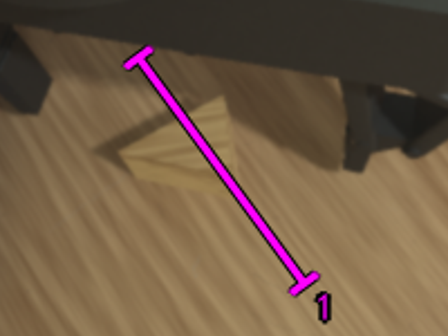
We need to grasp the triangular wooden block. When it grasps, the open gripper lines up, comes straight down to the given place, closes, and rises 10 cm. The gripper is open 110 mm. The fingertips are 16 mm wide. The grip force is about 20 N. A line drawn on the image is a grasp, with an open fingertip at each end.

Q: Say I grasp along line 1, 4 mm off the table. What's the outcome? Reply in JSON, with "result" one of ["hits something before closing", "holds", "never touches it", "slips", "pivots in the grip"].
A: {"result": "holds"}
